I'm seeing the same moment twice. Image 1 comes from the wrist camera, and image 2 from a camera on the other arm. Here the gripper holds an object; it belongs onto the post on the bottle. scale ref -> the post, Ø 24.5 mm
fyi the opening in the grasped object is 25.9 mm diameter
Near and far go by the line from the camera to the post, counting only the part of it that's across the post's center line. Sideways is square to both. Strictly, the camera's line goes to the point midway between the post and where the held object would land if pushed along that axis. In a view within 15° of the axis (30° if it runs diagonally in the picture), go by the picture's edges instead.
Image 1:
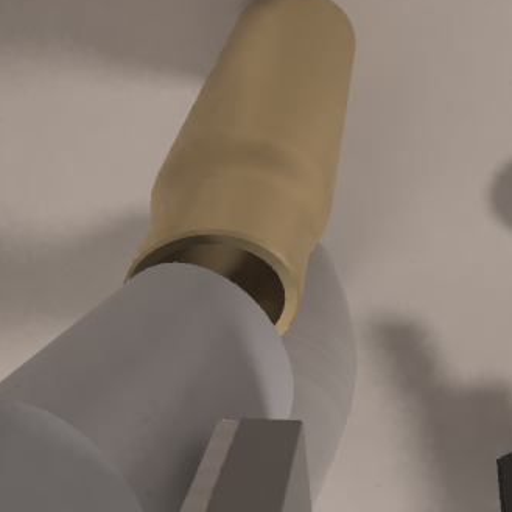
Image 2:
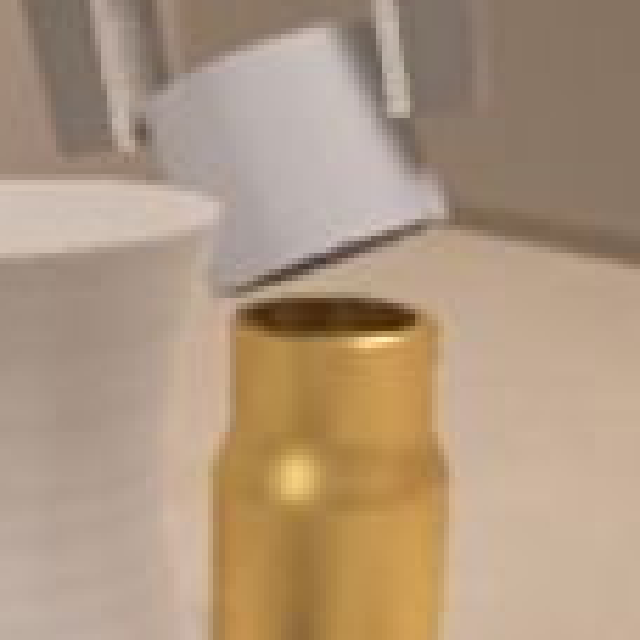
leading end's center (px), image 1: x=201, y=358
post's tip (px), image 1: x=212, y=299
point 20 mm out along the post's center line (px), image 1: x=168, y=437
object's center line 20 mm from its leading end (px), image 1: x=74, y=492
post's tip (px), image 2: x=334, y=314
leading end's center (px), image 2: x=331, y=258
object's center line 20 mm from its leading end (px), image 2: x=269, y=98
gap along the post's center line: 0.0073 m
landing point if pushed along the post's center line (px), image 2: x=330, y=319
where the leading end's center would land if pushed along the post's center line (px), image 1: x=215, y=313
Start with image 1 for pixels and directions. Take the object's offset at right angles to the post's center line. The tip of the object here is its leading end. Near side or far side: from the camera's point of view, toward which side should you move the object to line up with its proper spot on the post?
Near side
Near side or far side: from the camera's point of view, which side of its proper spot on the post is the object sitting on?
Far side
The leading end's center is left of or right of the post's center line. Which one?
right
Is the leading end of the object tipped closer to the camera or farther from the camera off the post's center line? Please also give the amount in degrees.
farther, 0.8°
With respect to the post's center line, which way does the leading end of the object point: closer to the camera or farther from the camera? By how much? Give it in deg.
farther, 0.8°
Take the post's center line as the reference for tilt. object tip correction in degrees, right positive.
-25.7
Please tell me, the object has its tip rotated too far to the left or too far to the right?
Too far to the right.
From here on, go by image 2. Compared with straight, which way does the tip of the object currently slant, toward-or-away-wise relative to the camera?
Toward the camera
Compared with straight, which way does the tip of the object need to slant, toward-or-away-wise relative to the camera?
Away from the camera
